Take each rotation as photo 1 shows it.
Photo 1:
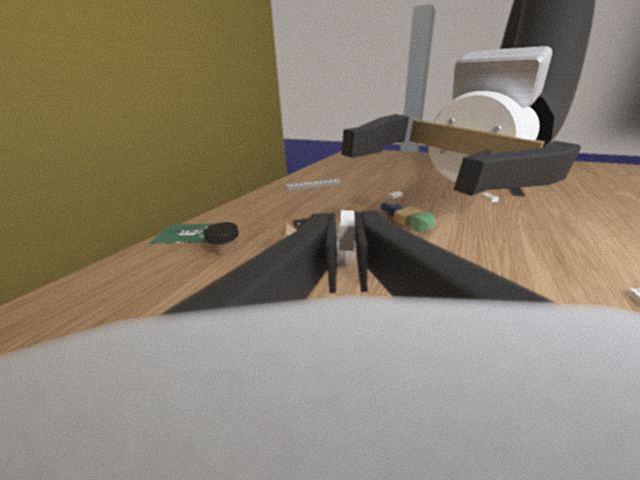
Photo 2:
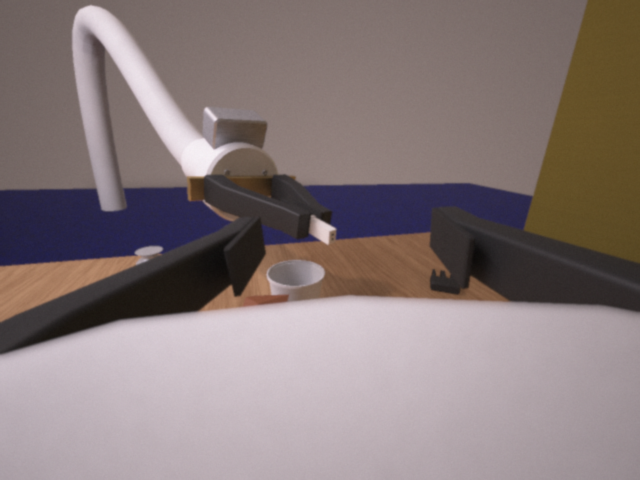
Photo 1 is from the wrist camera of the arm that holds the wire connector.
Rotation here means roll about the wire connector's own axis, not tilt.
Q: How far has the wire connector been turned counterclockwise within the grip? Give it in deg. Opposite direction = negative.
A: -6

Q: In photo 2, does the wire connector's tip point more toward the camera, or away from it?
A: Toward
